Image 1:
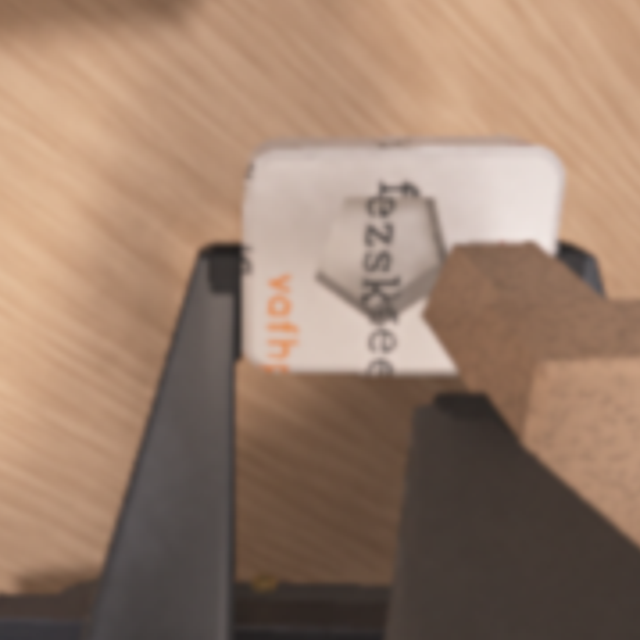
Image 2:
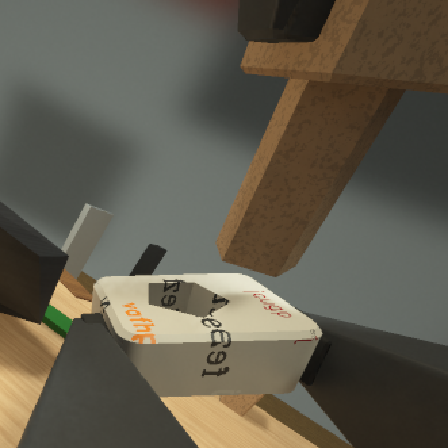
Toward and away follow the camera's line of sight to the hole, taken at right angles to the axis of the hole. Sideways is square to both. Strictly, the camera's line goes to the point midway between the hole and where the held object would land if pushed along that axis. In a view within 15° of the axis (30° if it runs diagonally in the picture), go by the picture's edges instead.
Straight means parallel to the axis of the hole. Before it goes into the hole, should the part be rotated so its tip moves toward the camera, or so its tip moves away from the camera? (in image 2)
It should be rotated so its tip moves toward the camera.
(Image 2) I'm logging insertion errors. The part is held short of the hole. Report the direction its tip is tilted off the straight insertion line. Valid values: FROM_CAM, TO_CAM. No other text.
FROM_CAM
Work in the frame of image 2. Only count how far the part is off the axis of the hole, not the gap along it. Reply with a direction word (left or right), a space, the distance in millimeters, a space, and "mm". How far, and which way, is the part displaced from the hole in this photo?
right 11.4 mm
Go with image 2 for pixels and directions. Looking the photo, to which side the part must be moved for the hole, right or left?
Left
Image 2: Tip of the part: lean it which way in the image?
Right
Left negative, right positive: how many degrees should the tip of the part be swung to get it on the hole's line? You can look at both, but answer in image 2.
8°
